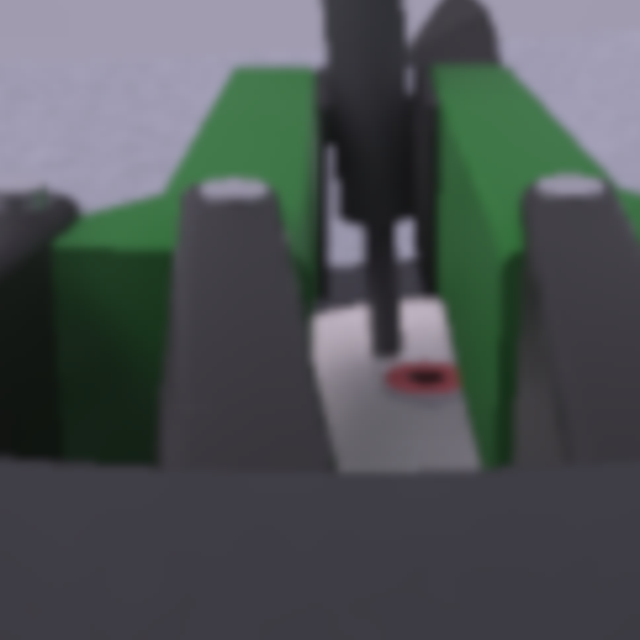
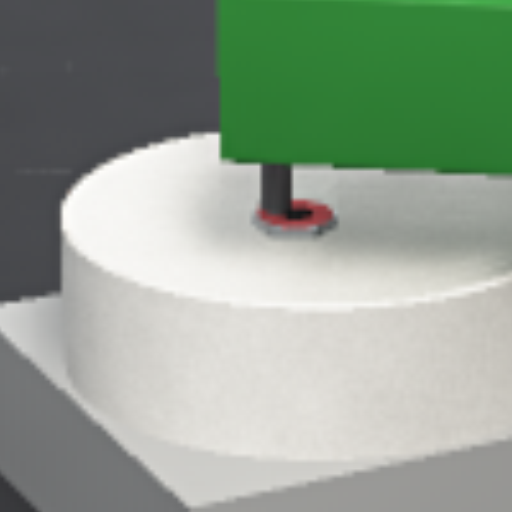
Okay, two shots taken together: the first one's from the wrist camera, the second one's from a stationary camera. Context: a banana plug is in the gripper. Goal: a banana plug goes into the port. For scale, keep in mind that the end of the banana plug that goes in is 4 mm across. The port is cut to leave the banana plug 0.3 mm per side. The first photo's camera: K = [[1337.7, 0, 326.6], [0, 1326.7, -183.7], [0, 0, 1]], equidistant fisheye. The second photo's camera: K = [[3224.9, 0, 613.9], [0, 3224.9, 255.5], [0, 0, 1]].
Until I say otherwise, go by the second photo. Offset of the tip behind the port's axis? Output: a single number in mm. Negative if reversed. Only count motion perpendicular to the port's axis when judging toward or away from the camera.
-4.1

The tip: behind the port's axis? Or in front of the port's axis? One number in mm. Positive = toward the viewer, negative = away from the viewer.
4.1

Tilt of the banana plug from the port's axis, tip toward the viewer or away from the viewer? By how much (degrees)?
Can't tell exactly from this view: probably between 12.0° toward and 17.0° away. A closer look or another angle would help.

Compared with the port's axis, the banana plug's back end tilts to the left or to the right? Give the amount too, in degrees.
Hard to tell from this view: probably between 3.0° left and 28.0° right. I'd look again from closer, or from another side.
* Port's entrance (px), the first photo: (426, 377)
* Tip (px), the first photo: (387, 355)
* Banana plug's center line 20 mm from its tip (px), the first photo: (376, 197)
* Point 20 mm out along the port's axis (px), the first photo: (429, 216)
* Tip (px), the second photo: (275, 210)
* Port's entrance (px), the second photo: (295, 213)
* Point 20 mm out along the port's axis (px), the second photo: (295, 64)
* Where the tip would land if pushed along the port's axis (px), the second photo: (275, 225)
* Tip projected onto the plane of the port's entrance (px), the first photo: (387, 370)

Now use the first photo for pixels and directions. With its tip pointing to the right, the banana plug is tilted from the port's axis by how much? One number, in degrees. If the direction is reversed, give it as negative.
4.0

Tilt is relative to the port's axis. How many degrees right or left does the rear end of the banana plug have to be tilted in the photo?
4.0° right.
